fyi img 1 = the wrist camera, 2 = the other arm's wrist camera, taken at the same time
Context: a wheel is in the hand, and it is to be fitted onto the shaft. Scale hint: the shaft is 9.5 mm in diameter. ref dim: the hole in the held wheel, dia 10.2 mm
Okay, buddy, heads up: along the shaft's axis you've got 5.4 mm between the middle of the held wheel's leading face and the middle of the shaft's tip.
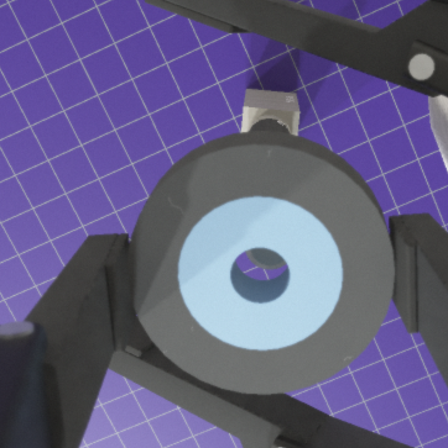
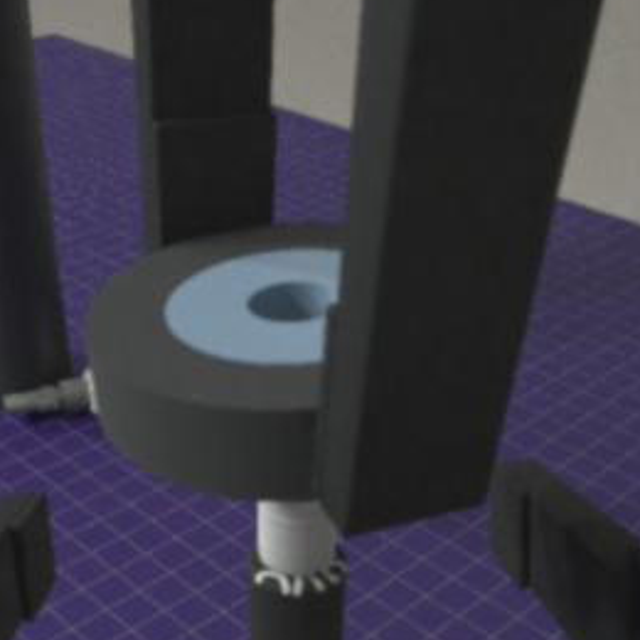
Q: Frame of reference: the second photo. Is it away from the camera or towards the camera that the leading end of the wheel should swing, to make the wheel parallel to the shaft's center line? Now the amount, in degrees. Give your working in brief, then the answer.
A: Leading end at (298, 390)
10 mm back along its center line: (294, 309)
If it were straight, that would be at (299, 310)
The difference has a component of 0.8 px away from the camera
At about 4.24 px/mm, that's 0.8 / 4.24 = 0.2 mm
Its rear end leans asin(0.2 / 10) = 1° that way, so its leading end points towards the camera
Answer: away, 1°
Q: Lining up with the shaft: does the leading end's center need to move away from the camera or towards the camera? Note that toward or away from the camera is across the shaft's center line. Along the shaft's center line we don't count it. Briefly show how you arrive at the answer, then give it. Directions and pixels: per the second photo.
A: The second photo: leading end at (298, 390), shaft at (298, 437)
The first photo: leading end at (262, 253), shaft at (270, 247)
Let g be the gap along the axis, d the offset away from the second photo's camera, and s the offset to the right in the second photo
s ≈ -0.1 mm
In the second photo it looks 5.3 mm out along the axis: 0.84 g + 0.55 d = 5.3
In the first photo it looks -1.3 mm across the axis (right is positive): -0.93 d + 0.36 s = -1.3
Solving: g = 5.4 mm, d = 1.4 mm
Answer: towards
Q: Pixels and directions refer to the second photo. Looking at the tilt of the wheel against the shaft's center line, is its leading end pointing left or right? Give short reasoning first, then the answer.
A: Leading end at (298, 390)
10 mm back along its center line: (294, 309)
If it were straight, that would be at (299, 310)
The difference has a component of 5.4 px left
At about 9.27 px/mm, that's 5.4 / 9.27 = 0.6 mm
Its rear end leans asin(0.6 / 10) = 3° that way, so its leading end points right
Answer: right
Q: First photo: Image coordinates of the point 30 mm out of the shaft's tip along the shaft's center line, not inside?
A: (270, 302)
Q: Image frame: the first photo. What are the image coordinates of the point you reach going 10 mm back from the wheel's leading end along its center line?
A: (260, 273)
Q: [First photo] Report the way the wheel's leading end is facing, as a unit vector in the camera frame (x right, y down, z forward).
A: [0.04, -0.37, 0.93]
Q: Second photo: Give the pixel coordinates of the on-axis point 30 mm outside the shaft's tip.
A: (302, 181)
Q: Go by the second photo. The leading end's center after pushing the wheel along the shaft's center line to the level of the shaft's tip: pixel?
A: (297, 431)
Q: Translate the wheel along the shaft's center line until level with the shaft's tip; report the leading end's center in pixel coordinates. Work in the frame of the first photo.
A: (262, 245)
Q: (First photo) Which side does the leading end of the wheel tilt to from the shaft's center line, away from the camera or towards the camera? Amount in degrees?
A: towards, 3°
